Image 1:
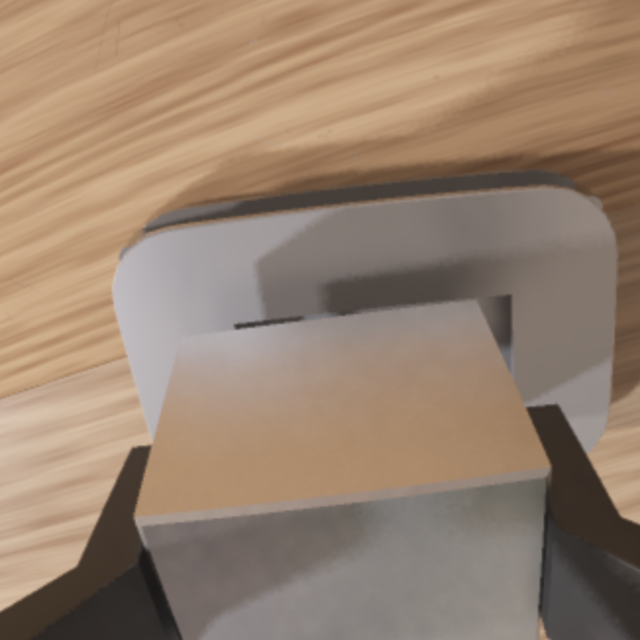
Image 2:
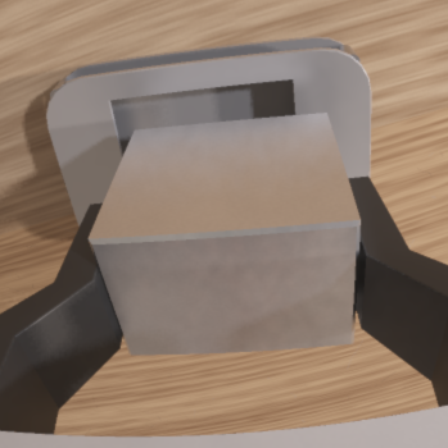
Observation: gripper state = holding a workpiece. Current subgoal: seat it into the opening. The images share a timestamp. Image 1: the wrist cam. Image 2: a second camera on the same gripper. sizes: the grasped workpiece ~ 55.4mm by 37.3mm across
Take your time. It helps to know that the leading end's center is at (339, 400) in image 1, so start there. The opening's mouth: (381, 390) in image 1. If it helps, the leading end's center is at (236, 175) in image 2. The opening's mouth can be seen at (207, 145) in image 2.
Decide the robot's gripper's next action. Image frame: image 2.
Swing the workpiece's tail end 2.4 deg right, pivoting on its leading end. Shift the workpiece 9 mm left and 4 mm toward the camera. Then guide it straight in.

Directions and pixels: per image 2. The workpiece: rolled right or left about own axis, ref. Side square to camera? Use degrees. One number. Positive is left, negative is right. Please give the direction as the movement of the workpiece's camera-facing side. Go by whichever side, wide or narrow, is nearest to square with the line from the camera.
8.3

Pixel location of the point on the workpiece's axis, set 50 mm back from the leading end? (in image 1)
(355, 582)

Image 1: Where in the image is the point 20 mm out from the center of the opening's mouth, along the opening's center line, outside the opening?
(386, 444)

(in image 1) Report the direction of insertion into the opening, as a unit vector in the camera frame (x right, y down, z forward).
[0.00, -0.52, 0.85]

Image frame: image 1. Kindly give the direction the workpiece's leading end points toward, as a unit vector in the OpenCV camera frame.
[-0.04, -0.52, 0.85]

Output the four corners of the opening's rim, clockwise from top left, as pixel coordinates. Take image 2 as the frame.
(108, 100), (293, 79), (299, 187), (133, 203)

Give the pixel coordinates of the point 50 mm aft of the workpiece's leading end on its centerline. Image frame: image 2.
(231, 290)

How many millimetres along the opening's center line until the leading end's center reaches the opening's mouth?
11 mm

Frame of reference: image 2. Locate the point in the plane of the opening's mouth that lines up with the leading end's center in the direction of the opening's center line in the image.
(235, 157)

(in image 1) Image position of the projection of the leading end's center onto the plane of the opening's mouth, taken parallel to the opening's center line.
(339, 372)

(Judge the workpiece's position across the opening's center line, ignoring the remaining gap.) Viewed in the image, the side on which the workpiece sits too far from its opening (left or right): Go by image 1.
Left

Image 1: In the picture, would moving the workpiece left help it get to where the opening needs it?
No
